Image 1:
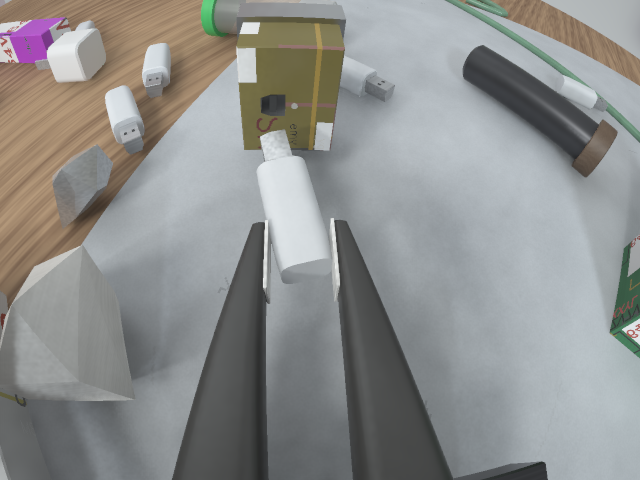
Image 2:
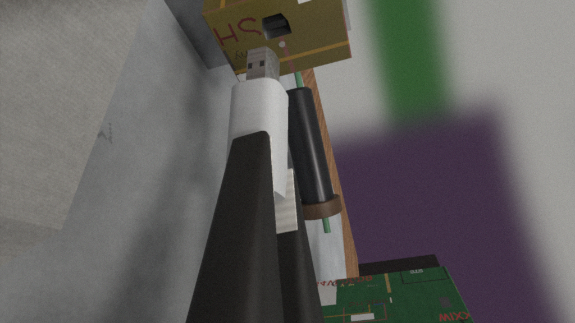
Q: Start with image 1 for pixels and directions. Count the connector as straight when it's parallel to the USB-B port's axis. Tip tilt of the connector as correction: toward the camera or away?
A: As correction, the tip should be tilted 6° away from the camera.
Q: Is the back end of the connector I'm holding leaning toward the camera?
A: No.
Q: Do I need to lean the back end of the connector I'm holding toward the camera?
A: Yes.
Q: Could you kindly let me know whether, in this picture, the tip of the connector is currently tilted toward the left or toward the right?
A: The tip is tilted toward the left.
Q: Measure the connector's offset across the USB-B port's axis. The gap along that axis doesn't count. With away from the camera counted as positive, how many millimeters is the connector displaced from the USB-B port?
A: 4 mm
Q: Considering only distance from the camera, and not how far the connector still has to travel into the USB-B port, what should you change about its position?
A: Move it closer to the camera
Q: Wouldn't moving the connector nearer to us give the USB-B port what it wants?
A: Yes
